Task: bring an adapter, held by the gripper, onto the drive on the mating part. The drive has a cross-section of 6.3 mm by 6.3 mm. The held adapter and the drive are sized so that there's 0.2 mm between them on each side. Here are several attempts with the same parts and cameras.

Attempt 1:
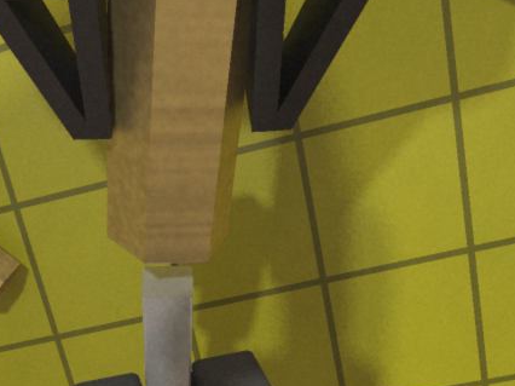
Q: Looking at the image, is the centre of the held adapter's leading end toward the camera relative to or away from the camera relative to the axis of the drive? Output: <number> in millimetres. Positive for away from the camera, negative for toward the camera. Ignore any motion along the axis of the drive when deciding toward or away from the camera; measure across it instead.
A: +1.5
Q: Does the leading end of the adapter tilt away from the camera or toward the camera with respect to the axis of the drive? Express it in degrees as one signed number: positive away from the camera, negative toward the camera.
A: -6
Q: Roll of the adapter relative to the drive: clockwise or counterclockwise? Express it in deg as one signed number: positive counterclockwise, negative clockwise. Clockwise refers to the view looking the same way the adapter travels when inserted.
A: +9
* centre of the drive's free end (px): x=167, y=281

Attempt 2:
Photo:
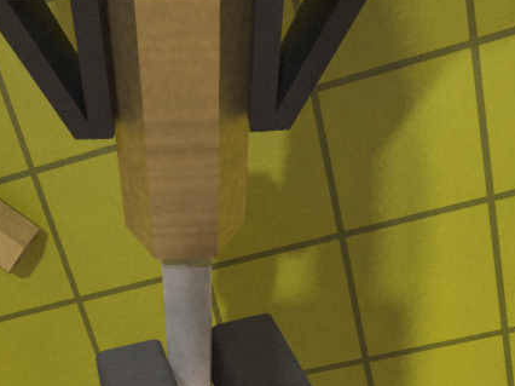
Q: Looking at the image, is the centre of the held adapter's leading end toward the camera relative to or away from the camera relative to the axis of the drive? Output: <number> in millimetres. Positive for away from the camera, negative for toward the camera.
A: 0.0
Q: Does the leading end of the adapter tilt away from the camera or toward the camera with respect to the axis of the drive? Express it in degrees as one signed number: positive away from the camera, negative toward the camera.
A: 0
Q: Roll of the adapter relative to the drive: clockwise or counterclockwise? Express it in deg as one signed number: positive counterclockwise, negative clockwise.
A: 0
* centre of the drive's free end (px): x=185, y=251

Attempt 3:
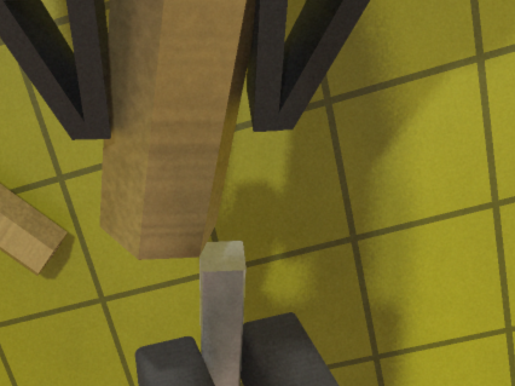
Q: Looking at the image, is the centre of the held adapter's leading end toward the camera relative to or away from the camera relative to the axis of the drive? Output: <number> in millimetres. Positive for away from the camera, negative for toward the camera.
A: -6.9
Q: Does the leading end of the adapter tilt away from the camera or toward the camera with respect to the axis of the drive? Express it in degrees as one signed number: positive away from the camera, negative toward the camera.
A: -1
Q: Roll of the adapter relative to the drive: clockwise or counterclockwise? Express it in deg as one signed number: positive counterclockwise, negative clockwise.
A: +11
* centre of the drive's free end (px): x=222, y=256

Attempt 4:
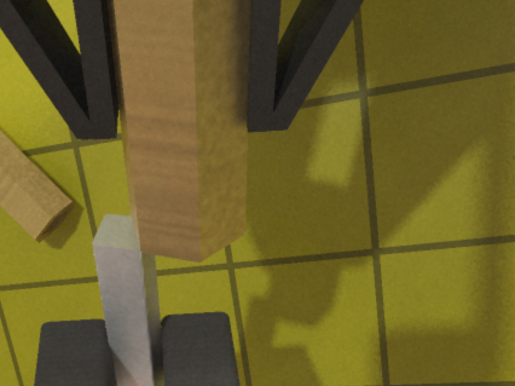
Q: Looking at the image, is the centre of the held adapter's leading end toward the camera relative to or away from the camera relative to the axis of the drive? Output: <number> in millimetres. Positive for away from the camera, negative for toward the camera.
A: -0.8
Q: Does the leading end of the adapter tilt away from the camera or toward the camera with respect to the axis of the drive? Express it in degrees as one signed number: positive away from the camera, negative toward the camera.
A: -1
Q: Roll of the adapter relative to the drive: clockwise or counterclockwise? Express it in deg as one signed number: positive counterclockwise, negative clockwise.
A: -6
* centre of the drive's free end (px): x=122, y=231

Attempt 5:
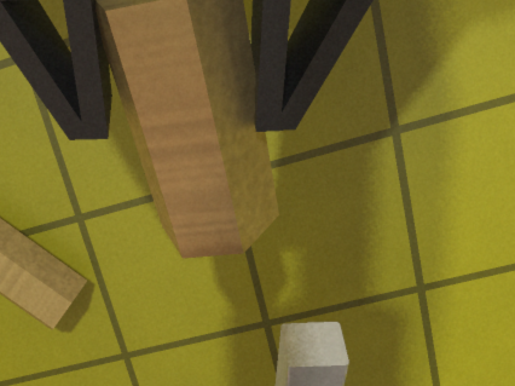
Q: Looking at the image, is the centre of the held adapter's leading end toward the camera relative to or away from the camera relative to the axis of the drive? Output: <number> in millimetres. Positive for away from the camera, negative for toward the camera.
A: +18.3
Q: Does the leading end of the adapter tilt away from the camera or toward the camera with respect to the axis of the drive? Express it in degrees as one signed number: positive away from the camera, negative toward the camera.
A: +3
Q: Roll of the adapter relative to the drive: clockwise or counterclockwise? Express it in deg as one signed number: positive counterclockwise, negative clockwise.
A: -10
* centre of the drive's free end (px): x=314, y=343

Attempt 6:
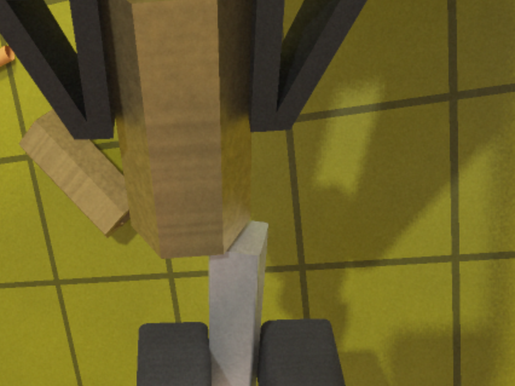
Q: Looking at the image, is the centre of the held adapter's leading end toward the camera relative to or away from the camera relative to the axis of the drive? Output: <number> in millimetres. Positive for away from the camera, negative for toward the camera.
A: +1.9
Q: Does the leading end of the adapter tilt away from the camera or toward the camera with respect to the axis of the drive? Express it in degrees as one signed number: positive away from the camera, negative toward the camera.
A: +1
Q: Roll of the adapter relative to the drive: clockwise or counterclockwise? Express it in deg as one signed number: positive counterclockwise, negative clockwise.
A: +16
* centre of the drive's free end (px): x=238, y=235

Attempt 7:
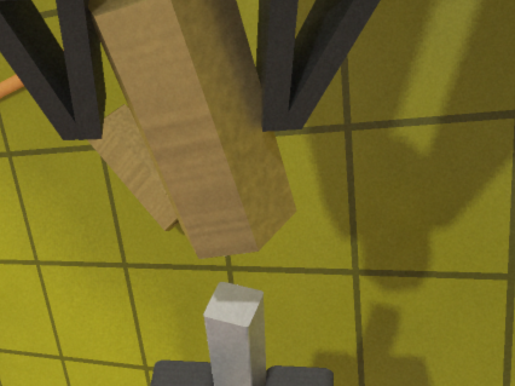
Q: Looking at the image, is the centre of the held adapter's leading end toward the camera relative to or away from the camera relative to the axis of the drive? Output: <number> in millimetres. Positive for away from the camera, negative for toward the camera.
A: +3.7
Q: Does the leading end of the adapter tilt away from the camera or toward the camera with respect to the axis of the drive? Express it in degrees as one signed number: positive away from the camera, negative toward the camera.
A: -8
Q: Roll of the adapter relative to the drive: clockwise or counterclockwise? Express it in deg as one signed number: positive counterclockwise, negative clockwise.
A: +12
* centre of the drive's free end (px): x=233, y=303

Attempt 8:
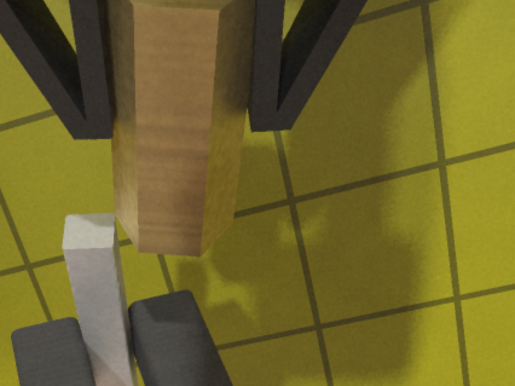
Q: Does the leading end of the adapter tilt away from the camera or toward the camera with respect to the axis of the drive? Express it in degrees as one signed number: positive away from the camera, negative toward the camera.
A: +1
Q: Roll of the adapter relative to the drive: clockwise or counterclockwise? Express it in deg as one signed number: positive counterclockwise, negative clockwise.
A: -5
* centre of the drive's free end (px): x=89, y=230
